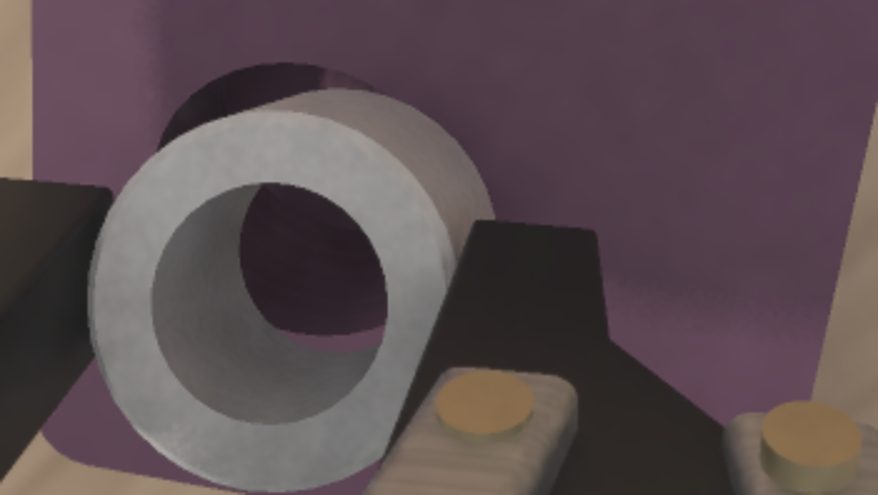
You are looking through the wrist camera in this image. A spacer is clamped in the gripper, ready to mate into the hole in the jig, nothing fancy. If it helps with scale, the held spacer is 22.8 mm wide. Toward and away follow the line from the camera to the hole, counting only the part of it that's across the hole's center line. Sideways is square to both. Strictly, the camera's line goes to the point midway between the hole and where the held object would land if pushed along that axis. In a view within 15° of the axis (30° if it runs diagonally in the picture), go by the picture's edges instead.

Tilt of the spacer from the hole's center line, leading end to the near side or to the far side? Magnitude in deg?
far side, 20.3°
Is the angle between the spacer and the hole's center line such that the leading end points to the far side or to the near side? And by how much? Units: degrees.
far side, 20.3°
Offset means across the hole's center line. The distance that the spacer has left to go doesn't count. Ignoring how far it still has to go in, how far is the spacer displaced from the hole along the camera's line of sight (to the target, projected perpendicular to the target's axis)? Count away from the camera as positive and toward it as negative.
-2 mm
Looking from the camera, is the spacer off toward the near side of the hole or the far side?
Near side
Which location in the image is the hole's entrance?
x=304, y=204
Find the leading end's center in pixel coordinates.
x=338, y=250
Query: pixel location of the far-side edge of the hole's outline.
x=243, y=315
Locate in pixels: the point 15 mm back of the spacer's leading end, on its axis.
x=273, y=299
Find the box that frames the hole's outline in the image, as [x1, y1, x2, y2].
[153, 63, 458, 335]
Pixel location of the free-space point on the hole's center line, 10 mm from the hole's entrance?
x=258, y=281
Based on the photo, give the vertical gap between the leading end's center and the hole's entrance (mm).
6 mm
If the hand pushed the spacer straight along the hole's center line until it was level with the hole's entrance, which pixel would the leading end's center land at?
x=361, y=206
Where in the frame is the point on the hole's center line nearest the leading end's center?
x=278, y=247
